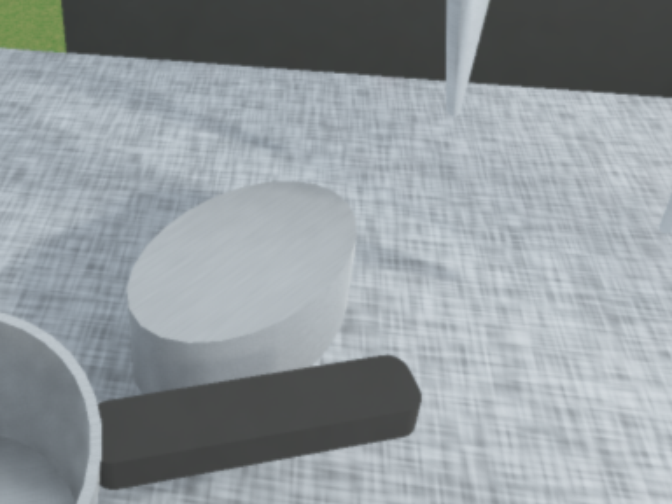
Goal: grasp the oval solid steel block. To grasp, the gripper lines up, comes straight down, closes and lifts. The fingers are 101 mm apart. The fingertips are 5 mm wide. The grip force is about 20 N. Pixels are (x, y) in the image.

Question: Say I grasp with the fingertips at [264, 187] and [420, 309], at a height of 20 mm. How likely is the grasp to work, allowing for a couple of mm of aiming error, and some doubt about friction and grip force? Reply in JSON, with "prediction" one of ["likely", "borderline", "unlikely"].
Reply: {"prediction": "unlikely"}
